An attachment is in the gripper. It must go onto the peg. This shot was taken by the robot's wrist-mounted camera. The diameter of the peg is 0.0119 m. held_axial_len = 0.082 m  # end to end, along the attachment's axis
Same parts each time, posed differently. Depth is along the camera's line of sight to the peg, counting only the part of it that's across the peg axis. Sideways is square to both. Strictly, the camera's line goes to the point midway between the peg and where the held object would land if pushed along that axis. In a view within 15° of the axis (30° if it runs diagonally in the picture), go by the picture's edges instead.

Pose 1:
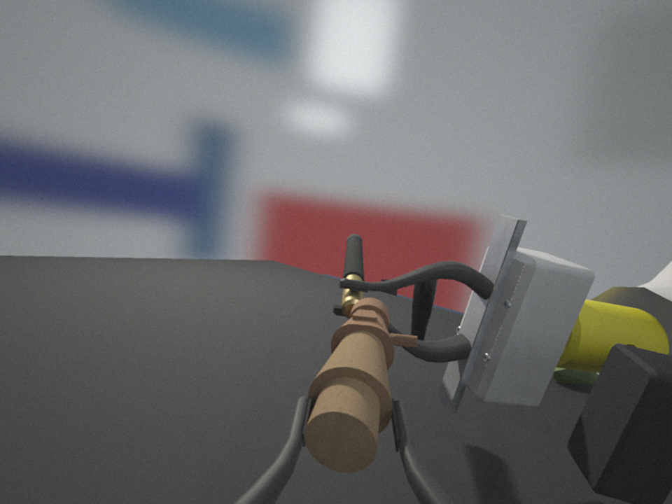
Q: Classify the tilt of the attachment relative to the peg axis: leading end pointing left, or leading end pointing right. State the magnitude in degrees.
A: right, 8.2°
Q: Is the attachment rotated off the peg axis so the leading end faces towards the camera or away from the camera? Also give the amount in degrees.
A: away, 1.2°
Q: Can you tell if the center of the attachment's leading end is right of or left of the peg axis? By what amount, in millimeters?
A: right, 9 mm
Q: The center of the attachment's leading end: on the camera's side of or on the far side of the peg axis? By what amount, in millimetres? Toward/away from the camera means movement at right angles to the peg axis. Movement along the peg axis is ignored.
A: far side, 2 mm
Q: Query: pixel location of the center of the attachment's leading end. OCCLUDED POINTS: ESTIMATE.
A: (370, 315)
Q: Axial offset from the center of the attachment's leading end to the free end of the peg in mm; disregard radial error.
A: 2 mm

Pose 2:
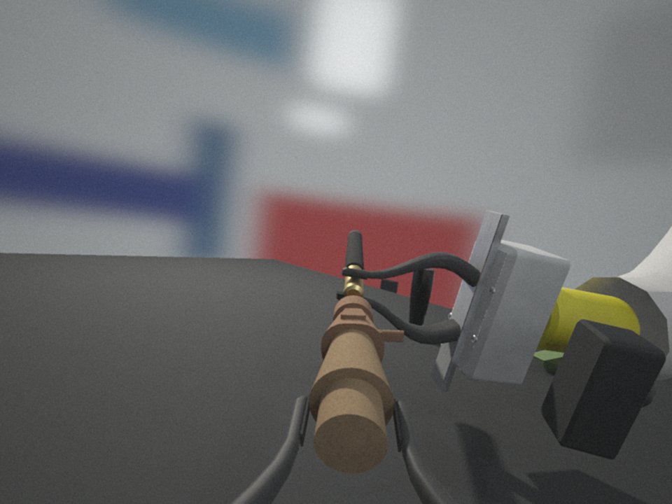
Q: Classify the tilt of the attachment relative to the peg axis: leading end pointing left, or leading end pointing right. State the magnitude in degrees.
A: 0.0°
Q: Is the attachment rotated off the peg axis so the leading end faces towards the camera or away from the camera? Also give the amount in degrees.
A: 0.0°
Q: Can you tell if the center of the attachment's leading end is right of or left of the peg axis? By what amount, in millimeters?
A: 0 mm
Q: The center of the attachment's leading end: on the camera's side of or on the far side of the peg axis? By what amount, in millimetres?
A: 0 mm
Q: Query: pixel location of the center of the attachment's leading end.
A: (353, 312)
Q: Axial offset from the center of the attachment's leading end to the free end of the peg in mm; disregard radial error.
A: 23 mm

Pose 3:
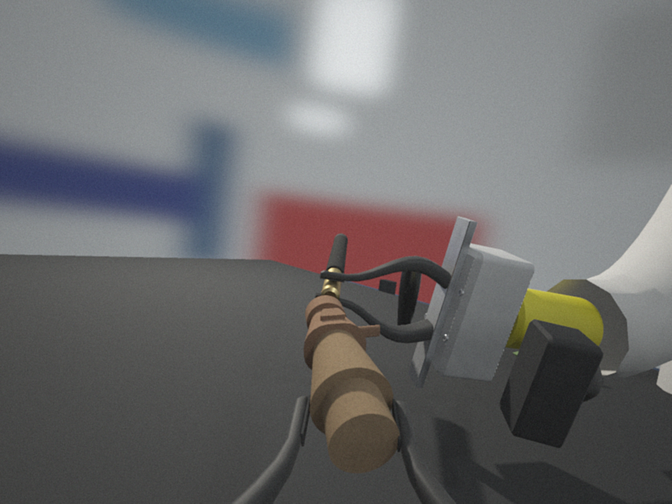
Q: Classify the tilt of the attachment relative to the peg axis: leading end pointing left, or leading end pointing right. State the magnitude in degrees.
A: left, 13.3°
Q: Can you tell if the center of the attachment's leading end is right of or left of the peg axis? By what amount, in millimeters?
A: left, 1 mm
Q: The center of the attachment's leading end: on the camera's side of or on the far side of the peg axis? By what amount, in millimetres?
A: camera's side, 6 mm
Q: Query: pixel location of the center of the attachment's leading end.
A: (324, 313)
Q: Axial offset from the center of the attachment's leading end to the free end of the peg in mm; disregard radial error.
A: 35 mm

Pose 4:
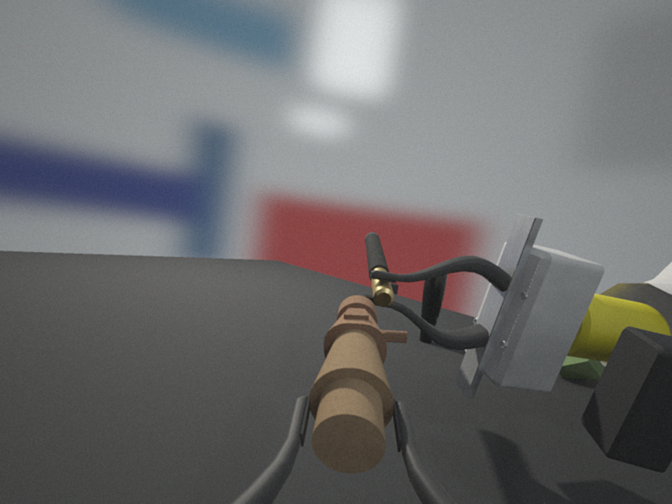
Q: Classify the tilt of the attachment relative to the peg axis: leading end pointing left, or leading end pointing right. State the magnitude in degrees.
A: right, 2.0°
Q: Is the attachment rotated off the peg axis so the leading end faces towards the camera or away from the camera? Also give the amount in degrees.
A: towards, 0.3°
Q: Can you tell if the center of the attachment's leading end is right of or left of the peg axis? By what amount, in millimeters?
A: left, 15 mm
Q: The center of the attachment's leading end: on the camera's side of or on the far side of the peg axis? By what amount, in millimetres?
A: camera's side, 2 mm
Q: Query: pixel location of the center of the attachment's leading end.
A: (357, 312)
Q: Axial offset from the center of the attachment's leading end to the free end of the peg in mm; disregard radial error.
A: 19 mm

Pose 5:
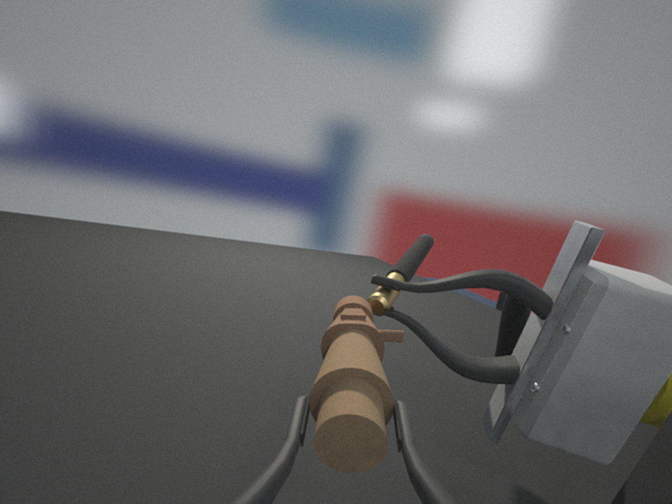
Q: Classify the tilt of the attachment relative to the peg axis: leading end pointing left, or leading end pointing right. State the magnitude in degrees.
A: left, 17.0°
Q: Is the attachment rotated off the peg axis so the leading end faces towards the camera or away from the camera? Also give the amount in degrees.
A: away, 11.9°
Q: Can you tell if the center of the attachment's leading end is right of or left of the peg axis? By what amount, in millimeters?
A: left, 7 mm
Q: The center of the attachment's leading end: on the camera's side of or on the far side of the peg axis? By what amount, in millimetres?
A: far side, 9 mm
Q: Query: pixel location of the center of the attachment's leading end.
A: (353, 312)
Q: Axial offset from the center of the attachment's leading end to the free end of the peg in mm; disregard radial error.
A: 5 mm

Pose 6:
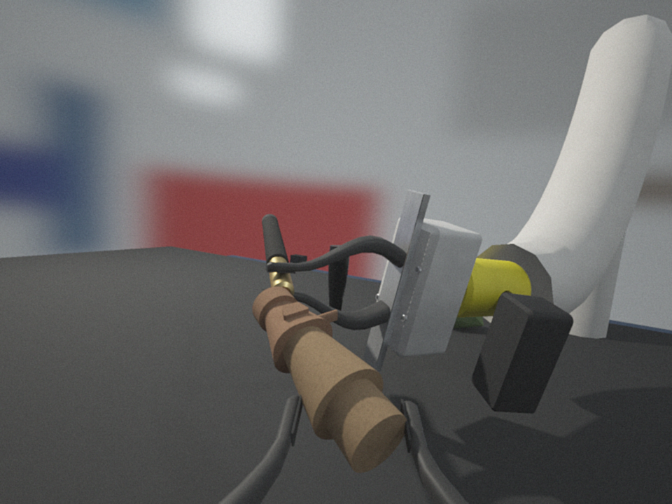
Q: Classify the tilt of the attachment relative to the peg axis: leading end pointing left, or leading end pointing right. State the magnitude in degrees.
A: left, 18.5°
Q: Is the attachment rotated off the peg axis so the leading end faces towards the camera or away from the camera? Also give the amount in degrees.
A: towards, 6.6°
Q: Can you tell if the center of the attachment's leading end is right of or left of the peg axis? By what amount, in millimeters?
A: left, 6 mm
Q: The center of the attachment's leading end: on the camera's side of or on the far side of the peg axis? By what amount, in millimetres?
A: camera's side, 2 mm
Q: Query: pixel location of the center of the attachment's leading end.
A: (272, 304)
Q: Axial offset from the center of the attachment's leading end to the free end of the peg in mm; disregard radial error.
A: 14 mm

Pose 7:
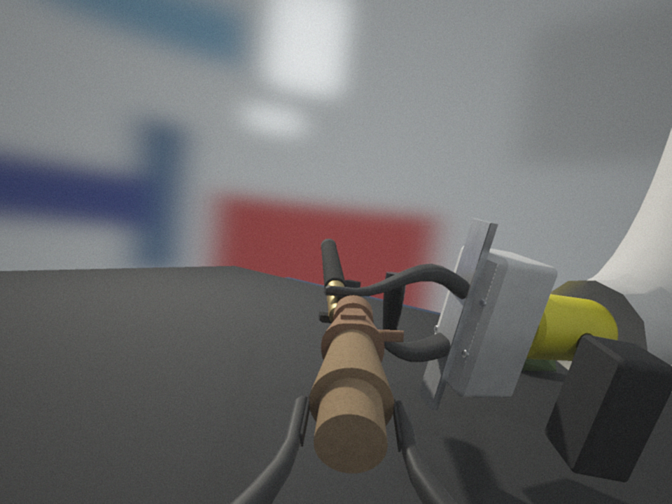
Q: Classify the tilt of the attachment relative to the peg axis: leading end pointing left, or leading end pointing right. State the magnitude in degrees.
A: right, 7.0°
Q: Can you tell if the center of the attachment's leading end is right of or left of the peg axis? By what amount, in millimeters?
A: right, 7 mm
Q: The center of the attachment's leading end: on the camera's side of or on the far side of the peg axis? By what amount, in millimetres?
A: camera's side, 2 mm
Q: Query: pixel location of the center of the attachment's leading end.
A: (353, 312)
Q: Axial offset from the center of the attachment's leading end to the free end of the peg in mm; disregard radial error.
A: 1 mm

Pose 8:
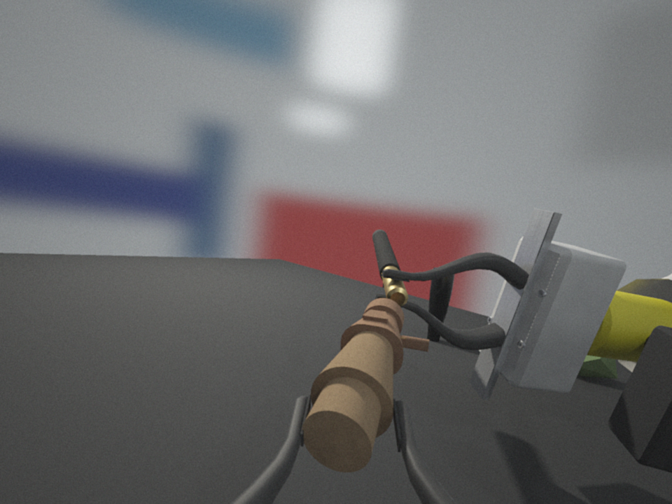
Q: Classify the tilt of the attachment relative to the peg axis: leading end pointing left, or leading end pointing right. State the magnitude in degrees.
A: right, 13.8°
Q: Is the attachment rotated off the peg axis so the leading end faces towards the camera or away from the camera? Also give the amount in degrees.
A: away, 3.8°
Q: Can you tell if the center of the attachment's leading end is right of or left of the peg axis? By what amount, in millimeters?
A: left, 9 mm
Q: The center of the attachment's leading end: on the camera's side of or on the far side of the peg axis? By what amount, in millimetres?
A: far side, 1 mm
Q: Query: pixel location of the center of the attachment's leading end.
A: (384, 315)
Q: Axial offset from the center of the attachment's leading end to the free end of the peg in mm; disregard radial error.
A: 14 mm
